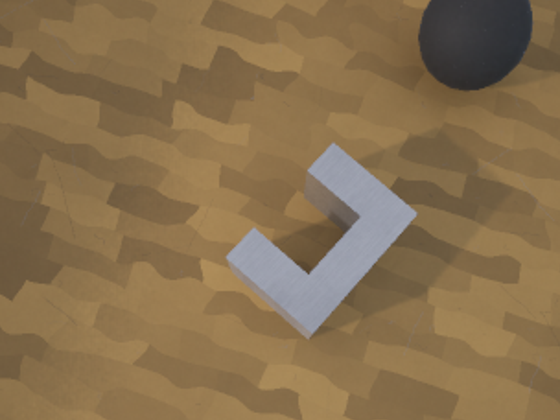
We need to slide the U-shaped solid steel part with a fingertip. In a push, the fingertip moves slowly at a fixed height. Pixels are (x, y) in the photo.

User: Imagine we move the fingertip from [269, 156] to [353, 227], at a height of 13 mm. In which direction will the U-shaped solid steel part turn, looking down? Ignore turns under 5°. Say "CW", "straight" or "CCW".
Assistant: CW
